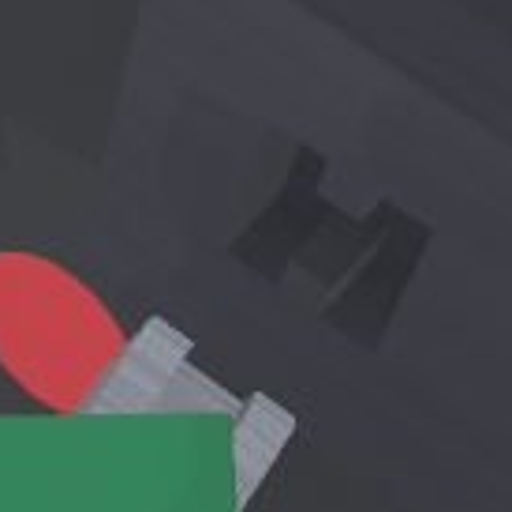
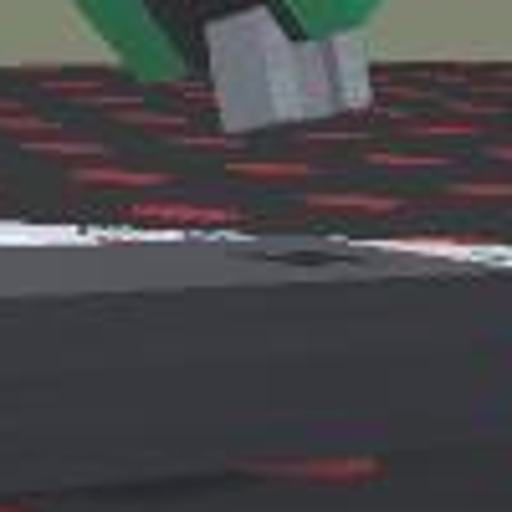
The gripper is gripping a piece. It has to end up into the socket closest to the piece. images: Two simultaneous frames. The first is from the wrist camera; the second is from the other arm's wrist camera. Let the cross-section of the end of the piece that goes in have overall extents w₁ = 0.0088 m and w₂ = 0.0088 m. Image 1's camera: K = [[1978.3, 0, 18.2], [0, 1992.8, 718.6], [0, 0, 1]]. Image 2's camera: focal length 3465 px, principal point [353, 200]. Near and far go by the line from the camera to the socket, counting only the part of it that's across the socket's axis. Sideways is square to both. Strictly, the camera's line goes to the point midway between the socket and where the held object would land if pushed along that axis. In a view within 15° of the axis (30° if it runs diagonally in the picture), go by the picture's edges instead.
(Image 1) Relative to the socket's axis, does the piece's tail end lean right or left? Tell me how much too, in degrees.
9° right
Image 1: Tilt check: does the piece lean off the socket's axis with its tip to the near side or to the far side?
Near side
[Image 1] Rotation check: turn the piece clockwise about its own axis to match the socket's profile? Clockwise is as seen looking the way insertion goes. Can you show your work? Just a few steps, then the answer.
Across its tip, its midline runs from [133, 341] to [265, 439]
Matched to the socket, that would run from [129, 349] to [270, 431]
So it's rolled about 16° clockwise
So: No
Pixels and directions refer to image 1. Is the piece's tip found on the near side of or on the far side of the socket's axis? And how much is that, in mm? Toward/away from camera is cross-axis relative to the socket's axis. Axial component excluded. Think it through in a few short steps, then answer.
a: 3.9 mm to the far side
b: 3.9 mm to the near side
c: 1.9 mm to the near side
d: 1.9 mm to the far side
Image 1: tip at [199, 390], socket at [323, 241]
Image 2: tip at [298, 119], socket at [308, 258]
Let g be the gap along the axis, d the offset away from image 1's camera, and s the offset to the right in image 1
s ≈ 0.6 mm
In image 1 it looks 9.4 mm out along the axis: 0.75 g + 0.66 d = 9.4
In image 2 it looks 11.0 mm out along the axis: 1.0 g + 0.08 d - 0.05 s = 11.0
Solving: g = 10.9 mm, d = 1.9 mm
So: d
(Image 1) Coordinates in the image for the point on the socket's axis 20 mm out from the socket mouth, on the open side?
[100, 480]
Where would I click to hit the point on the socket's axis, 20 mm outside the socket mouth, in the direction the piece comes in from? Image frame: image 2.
[322, 5]
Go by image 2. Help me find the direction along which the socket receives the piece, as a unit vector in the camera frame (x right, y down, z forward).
[-0.06, 1.00, 0.08]
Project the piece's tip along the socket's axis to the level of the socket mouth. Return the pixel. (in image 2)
[290, 256]
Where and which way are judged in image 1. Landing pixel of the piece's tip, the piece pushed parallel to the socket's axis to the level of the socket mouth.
[314, 266]
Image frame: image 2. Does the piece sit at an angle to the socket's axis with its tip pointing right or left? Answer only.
Right
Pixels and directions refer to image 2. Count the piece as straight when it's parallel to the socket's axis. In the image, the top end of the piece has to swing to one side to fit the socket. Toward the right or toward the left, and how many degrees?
Toward the right, 14°
